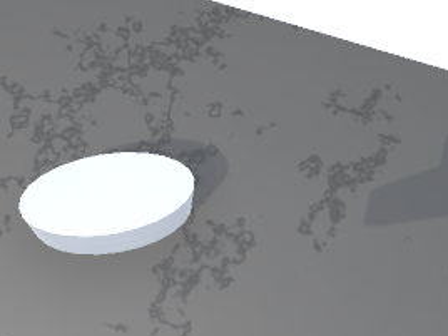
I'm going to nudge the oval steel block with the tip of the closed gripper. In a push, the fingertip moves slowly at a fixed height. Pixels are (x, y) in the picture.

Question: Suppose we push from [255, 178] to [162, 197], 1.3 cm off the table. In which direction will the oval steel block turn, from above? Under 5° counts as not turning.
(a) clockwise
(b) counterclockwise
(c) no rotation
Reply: c
